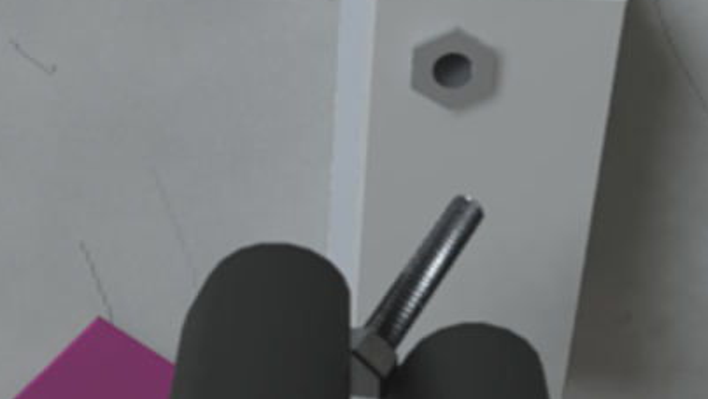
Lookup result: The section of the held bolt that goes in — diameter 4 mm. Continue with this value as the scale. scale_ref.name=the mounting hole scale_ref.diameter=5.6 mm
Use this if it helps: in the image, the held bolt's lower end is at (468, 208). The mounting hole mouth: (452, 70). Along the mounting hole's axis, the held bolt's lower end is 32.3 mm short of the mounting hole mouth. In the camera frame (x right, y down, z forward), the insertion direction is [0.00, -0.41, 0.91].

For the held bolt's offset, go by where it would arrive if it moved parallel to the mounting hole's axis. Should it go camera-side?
No.
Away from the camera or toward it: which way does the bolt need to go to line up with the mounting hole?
away
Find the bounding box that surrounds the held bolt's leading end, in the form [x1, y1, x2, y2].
[452, 194, 484, 222]
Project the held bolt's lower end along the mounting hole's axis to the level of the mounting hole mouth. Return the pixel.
(446, 57)
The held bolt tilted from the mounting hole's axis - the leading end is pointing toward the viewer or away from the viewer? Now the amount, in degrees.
Toward, 5°
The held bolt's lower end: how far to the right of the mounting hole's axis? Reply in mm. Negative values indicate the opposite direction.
-0.6
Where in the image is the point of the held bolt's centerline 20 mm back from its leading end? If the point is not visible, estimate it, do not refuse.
(374, 345)
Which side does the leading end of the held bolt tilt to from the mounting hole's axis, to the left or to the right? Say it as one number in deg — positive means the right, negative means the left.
32
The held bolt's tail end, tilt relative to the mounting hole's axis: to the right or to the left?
Left
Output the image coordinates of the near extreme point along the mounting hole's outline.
(450, 52)
